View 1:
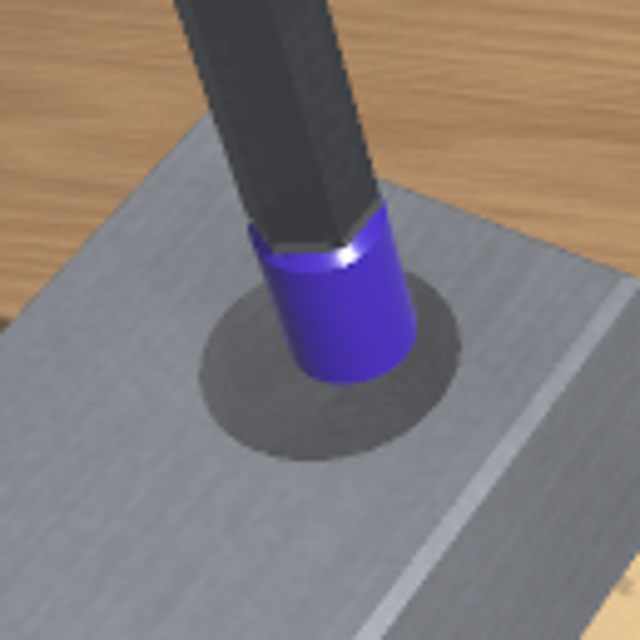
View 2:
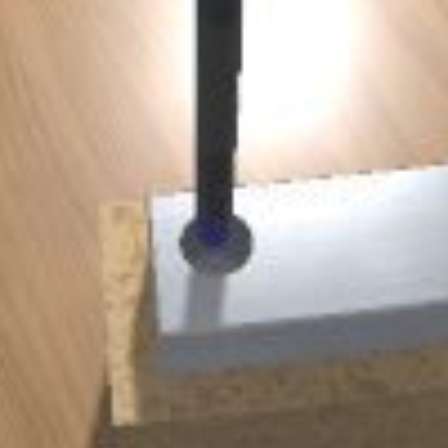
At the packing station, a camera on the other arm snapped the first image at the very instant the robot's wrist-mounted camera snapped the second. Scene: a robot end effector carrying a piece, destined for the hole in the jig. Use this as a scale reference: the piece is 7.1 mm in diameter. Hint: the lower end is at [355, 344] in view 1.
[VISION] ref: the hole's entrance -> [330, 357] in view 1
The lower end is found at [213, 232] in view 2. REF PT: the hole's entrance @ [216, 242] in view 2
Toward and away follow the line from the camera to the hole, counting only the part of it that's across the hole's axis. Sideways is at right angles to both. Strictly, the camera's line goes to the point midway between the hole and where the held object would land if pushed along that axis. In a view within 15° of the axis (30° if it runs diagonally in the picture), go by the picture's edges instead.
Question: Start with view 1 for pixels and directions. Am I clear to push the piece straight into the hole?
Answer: Yes. It's lined up and straight, so guide it straight in.
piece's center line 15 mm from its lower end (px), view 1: [299, 160]
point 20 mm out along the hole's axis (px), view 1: [251, 107]
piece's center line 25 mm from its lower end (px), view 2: [215, 170]
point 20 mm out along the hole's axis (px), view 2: [218, 195]
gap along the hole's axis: 1.3 mm
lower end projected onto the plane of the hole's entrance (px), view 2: [212, 235]
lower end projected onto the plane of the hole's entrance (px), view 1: [360, 359]
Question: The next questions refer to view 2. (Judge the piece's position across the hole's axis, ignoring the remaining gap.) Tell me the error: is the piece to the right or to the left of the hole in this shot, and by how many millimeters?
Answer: To the left, 0.8 millimeters
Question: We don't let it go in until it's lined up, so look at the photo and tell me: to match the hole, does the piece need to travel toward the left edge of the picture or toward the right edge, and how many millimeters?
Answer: Toward the right edge, 0.8 mm
